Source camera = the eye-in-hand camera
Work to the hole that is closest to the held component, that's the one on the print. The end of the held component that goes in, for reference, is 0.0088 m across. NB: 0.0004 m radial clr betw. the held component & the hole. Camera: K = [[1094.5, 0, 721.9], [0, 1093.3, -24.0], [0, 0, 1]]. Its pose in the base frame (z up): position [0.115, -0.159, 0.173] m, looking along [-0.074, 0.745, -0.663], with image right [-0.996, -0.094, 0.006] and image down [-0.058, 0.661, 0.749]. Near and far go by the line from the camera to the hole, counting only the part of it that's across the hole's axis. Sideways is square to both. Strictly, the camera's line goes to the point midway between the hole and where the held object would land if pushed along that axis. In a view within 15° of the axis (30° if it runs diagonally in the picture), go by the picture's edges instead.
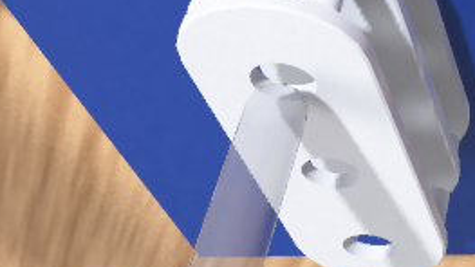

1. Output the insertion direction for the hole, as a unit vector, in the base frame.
[0.00, 0.00, -1.00]
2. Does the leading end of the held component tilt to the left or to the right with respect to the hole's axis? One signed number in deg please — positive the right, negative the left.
0
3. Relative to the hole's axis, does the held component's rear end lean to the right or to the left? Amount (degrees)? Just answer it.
0°
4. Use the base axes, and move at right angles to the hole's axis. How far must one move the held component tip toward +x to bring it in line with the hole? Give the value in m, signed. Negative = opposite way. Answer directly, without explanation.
+0.0004
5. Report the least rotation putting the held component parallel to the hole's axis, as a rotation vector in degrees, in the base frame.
[0, 0, 0]
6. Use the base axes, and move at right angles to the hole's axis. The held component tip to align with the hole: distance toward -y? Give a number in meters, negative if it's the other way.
-0.0001
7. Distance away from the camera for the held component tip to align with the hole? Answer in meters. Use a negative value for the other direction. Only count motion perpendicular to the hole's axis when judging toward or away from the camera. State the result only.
+0.0002
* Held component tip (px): [283, 88]
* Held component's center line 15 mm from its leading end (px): [255, 176]
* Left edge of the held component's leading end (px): [269, 85]
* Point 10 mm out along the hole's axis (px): [265, 139]
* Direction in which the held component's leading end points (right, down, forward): [0.00, -0.75, 0.66]
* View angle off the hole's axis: 57°
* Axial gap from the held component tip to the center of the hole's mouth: 0.0012 m
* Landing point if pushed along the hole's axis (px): [285, 81]
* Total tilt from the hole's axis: 0°
